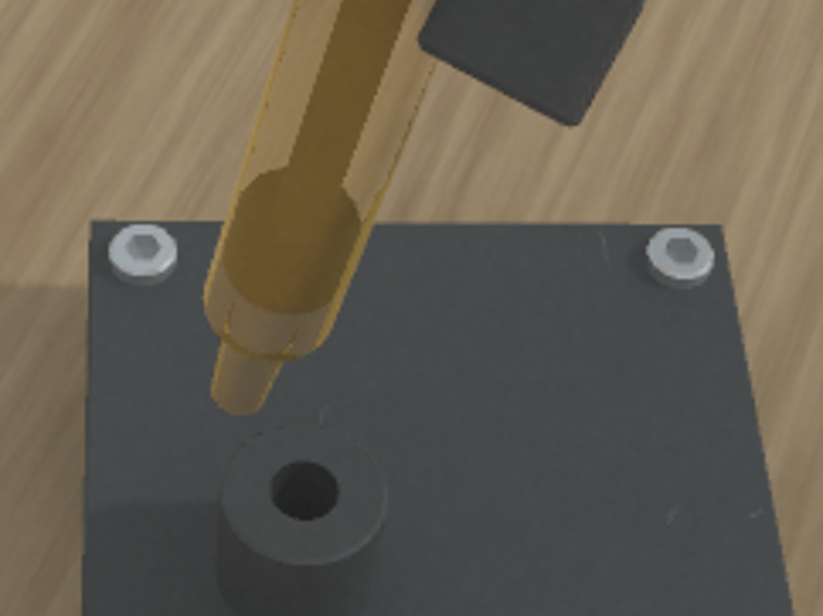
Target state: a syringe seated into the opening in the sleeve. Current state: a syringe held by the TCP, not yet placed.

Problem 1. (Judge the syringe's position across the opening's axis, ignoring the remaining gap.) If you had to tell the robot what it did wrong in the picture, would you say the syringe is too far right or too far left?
I'd say it's too far left.
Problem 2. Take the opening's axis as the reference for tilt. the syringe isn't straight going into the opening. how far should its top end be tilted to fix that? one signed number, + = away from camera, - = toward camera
+4.8°
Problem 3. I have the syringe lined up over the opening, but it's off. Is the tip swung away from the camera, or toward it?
Away from the camera.
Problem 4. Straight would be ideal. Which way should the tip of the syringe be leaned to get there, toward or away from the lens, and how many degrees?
Toward the lens, 4.8°
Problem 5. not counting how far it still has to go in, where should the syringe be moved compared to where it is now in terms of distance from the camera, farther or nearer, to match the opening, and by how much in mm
nearer, 3 mm
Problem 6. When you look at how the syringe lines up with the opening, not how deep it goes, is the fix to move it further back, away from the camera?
No
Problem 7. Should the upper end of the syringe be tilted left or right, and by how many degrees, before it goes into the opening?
Left, 8.3 degrees
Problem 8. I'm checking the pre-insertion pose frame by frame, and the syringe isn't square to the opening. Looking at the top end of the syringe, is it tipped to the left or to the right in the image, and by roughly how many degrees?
To the right, about 8.3°
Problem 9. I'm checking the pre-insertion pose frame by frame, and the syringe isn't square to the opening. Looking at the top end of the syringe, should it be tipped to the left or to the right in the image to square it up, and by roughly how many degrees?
To the left, about 8.3°
